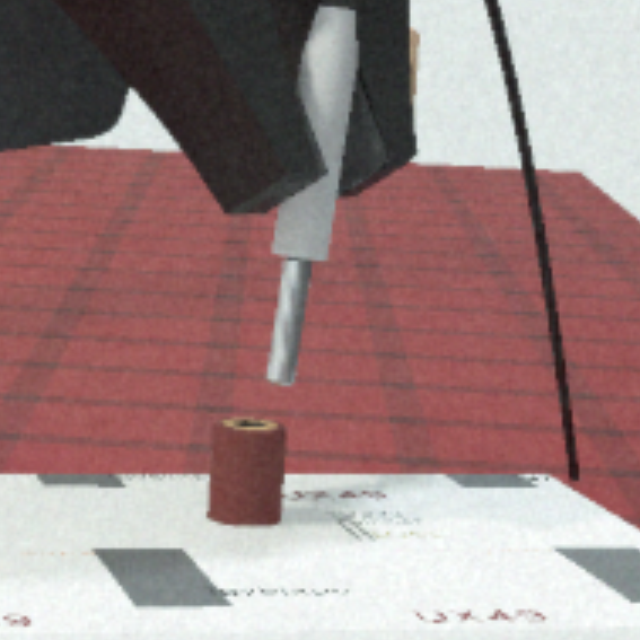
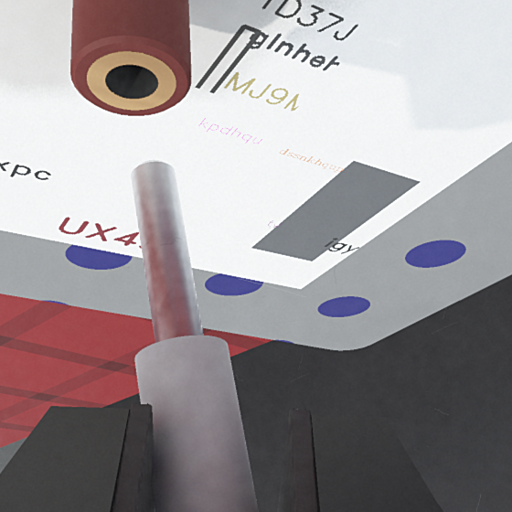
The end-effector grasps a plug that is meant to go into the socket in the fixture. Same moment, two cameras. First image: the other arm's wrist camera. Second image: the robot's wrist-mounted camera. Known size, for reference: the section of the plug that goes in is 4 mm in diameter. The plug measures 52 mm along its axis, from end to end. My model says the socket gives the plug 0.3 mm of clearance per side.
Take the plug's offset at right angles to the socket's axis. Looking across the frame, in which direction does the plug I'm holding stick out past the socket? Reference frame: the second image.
To the right.

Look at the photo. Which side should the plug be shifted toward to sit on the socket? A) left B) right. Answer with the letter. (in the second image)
A

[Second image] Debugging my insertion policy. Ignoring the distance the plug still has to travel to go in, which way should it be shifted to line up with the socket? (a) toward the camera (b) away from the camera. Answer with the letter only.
a

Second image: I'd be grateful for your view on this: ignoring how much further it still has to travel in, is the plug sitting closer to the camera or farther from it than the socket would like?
farther

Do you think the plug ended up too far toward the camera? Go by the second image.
No

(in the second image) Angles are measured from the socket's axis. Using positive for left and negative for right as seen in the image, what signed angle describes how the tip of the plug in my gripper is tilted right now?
7°

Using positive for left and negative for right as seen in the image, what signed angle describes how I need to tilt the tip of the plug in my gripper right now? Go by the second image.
-7°

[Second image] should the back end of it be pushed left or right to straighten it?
left
